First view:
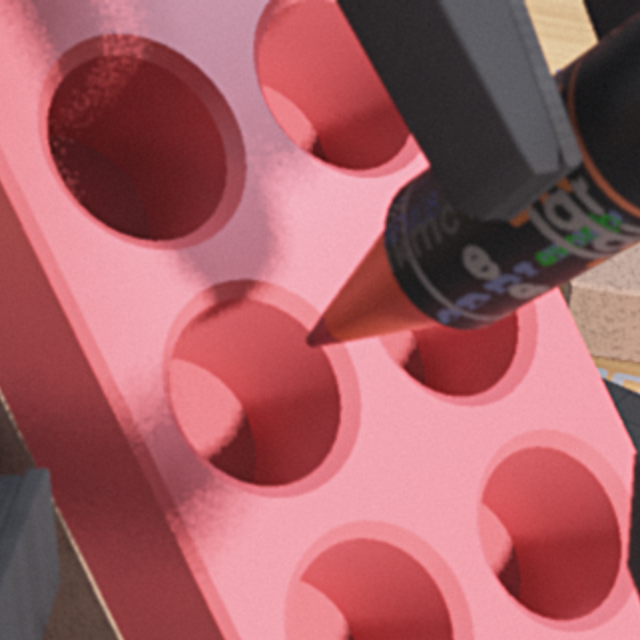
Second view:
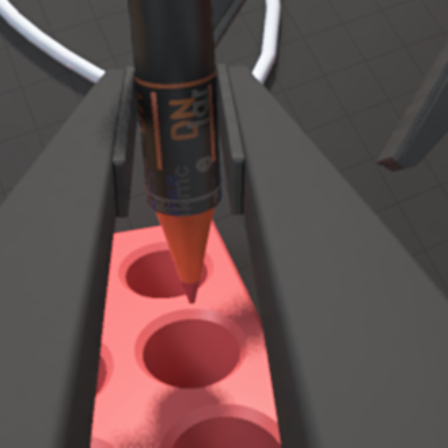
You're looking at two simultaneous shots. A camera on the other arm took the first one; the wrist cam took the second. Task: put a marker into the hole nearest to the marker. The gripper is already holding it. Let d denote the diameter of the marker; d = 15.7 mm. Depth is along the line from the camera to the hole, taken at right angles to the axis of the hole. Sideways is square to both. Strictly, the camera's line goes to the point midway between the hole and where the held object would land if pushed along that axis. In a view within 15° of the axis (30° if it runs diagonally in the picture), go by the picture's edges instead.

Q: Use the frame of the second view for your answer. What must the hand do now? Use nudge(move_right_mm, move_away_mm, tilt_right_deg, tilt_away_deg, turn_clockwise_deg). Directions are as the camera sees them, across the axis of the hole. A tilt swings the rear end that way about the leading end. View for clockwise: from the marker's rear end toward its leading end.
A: nudge(-1.1, 1.3, 0, -1, 0)
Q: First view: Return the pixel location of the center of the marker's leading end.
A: (311, 341)
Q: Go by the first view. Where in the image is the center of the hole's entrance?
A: (264, 387)
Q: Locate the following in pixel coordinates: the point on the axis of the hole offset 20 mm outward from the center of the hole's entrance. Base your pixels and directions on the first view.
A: (353, 330)
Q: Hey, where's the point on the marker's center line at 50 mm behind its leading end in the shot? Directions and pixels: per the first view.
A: (610, 150)
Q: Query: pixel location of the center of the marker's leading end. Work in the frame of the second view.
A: (192, 302)
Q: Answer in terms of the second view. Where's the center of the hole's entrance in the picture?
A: (190, 345)
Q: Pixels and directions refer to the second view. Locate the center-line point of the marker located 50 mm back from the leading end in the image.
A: (176, 94)
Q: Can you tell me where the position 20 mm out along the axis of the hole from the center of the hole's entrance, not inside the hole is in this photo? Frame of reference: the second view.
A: (184, 275)
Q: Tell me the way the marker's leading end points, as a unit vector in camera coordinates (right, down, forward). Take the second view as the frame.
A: [0.08, 0.92, 0.38]
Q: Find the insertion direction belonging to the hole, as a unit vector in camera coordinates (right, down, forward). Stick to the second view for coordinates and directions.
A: [0.08, 0.92, 0.39]
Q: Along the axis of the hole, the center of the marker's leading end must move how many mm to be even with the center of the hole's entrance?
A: 13.6 mm
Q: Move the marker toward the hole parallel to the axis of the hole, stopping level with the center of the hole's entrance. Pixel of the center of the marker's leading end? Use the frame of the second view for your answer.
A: (195, 349)
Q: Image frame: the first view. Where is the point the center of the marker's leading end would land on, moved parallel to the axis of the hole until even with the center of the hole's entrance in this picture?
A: (253, 379)
